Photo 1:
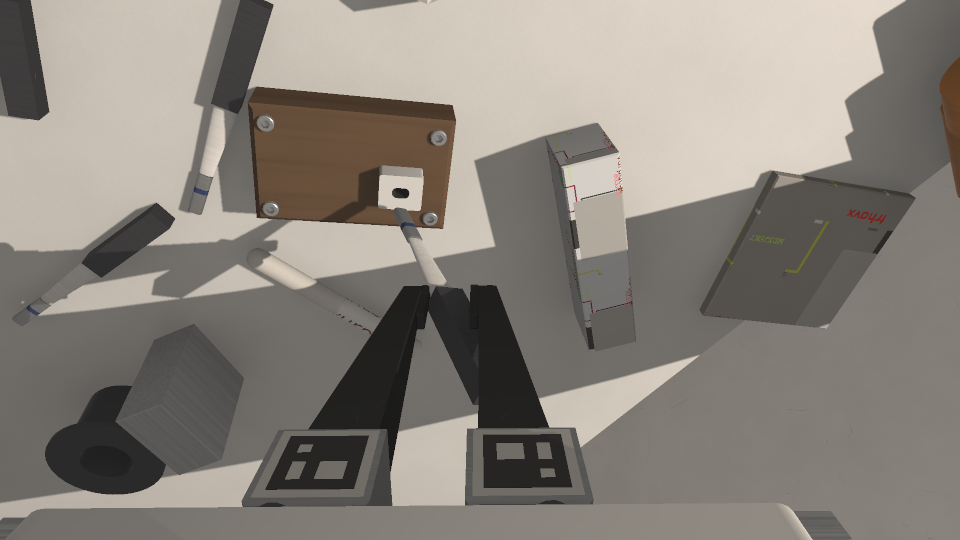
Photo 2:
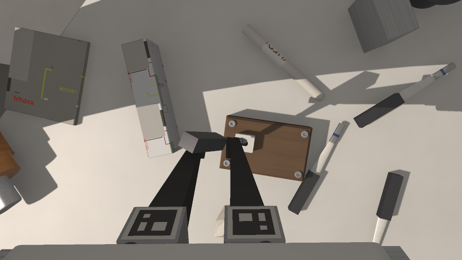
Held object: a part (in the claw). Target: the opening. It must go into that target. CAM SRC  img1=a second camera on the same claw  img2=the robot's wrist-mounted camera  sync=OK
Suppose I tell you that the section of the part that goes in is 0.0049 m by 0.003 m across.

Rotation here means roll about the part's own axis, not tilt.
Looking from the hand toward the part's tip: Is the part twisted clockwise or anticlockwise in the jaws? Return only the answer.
clockwise

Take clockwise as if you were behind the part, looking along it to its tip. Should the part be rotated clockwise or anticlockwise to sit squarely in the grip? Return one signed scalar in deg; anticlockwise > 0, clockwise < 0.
26

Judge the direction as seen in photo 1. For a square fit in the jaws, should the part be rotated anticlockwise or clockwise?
anticlockwise

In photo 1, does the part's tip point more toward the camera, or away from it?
away
